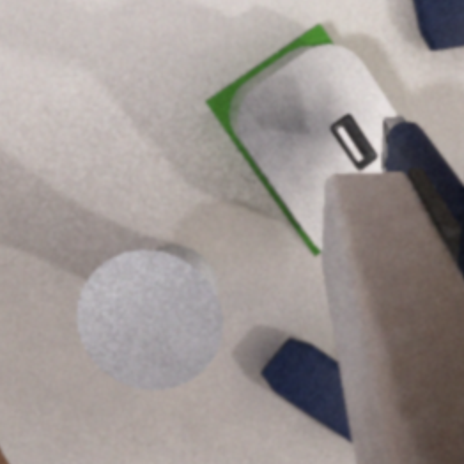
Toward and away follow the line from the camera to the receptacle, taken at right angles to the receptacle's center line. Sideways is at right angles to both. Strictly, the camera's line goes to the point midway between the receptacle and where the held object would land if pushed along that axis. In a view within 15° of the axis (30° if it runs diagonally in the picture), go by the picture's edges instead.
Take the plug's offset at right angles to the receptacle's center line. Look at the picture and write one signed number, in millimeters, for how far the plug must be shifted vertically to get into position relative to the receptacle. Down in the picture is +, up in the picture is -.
+3.3 mm
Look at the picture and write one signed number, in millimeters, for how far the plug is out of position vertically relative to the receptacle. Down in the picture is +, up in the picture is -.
-3.3 mm
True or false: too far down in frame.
False
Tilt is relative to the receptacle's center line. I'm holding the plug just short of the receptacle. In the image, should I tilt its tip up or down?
Down
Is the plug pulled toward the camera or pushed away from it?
pushed
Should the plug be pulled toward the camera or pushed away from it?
pulled
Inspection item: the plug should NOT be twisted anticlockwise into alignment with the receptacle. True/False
False
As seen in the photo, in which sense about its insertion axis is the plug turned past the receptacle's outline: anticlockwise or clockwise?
clockwise
